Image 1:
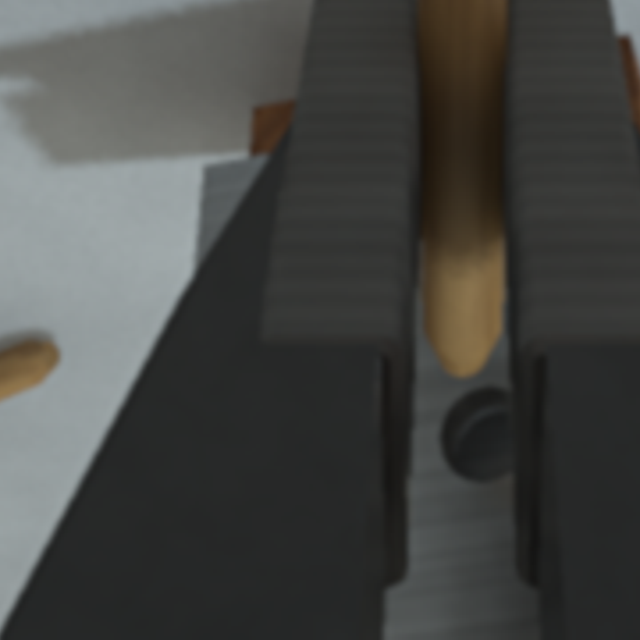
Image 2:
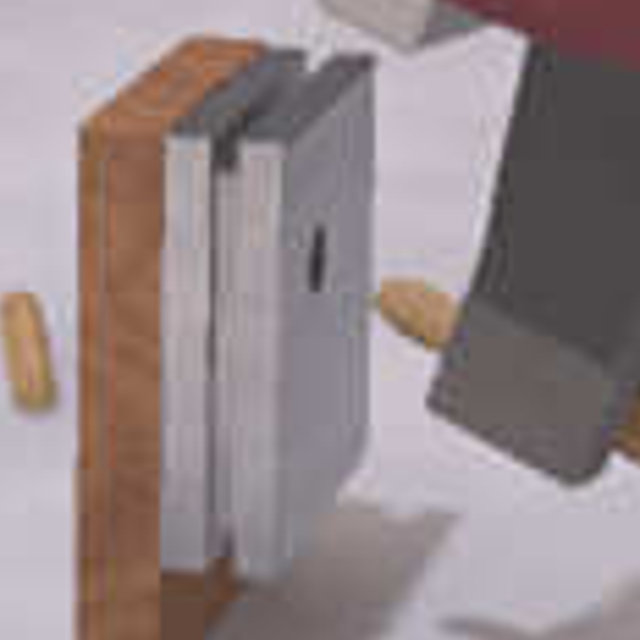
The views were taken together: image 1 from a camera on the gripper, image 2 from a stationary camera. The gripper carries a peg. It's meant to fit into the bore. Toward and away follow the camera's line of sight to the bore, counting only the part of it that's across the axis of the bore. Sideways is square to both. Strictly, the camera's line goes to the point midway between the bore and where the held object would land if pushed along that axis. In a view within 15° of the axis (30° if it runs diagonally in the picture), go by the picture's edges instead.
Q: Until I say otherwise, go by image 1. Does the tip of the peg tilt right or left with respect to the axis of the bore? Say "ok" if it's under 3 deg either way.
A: left
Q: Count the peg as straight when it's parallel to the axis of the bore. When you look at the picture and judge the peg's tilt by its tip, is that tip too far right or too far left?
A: The tip is too far left.
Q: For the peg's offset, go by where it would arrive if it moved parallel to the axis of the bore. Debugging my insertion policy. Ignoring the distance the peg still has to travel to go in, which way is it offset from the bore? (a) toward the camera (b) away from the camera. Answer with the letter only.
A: b
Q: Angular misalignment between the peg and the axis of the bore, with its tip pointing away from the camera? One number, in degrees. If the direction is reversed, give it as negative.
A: -10
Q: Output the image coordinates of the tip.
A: (462, 358)
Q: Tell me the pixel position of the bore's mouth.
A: (485, 433)
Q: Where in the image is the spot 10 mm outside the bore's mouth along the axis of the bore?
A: (444, 367)
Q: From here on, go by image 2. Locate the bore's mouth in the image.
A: (317, 259)
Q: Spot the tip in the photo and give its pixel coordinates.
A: (382, 292)
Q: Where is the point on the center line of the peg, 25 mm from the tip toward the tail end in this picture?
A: (627, 425)
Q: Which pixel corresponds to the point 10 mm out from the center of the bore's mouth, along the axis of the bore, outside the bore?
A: (430, 269)
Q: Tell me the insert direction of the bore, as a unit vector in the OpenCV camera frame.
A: [-0.98, -0.07, 0.20]
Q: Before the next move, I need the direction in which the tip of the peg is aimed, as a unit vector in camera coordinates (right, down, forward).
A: [-0.83, -0.42, 0.36]
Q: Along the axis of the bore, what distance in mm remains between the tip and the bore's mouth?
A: 5.9 mm
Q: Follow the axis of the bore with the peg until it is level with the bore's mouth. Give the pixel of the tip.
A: (316, 286)
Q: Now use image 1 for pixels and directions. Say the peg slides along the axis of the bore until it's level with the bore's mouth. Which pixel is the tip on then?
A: (484, 396)
